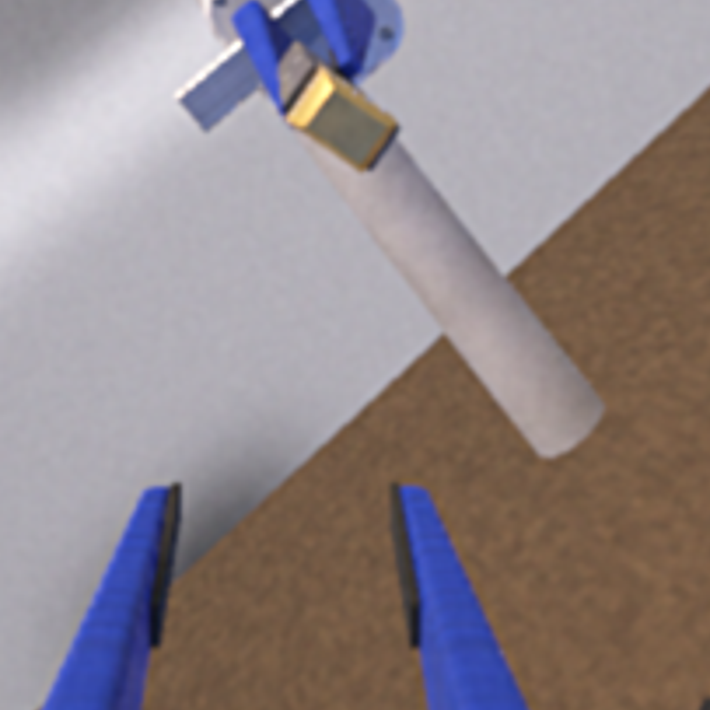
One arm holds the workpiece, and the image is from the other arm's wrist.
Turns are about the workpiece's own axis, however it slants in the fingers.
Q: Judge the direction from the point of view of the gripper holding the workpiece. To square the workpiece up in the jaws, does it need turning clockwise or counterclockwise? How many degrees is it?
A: counterclockwise, 15°
